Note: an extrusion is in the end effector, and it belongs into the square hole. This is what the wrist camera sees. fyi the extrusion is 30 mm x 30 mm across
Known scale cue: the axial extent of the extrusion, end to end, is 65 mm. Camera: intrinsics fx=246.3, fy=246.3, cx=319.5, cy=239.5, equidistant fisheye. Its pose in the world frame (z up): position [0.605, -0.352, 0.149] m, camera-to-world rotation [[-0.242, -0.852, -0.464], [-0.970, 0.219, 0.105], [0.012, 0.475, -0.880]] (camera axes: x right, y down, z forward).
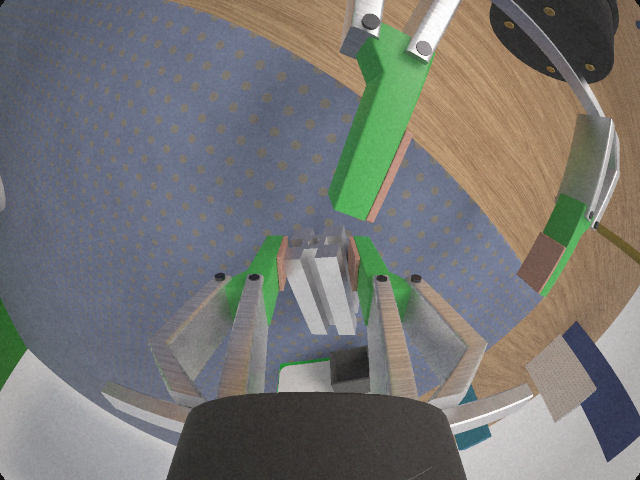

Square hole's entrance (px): (350, 364)
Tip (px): (336, 317)
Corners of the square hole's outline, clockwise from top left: (331, 353), (365, 346), (371, 376), (333, 382)
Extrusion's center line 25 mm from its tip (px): (329, 293)
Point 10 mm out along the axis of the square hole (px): (348, 358)
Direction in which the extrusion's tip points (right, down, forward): [0.23, 0.82, 0.52]
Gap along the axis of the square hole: 56.2 mm
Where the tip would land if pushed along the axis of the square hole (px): (349, 359)
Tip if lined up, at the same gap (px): (337, 323)
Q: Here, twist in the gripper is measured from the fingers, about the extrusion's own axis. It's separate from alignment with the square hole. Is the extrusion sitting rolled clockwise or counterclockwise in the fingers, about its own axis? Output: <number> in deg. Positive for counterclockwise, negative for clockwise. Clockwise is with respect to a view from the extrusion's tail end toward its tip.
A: -12
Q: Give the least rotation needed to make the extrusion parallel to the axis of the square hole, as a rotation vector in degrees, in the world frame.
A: [0, 4, 1]
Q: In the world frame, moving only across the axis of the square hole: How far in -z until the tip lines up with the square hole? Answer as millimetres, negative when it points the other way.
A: -5.5
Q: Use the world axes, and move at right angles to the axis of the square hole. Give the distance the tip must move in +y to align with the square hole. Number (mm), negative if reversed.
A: -0.4
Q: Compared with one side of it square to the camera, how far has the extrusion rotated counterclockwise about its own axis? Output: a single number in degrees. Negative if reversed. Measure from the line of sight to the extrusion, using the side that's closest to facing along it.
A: -22
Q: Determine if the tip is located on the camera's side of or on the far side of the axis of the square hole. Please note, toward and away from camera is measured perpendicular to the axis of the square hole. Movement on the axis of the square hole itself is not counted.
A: Far side
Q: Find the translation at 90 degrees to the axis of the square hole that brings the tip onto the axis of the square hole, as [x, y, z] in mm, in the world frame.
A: [0.0, -0.4, 5.5]
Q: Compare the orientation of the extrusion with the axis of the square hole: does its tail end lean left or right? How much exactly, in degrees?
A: 0°
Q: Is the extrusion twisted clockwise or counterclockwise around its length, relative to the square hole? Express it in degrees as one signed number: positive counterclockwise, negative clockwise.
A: -13
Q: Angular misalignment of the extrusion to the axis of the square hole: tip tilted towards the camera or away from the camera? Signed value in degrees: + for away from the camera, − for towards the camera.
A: 4
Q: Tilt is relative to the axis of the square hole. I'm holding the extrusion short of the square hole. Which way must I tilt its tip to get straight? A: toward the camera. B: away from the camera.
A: A
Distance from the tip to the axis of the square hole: 5.6 mm
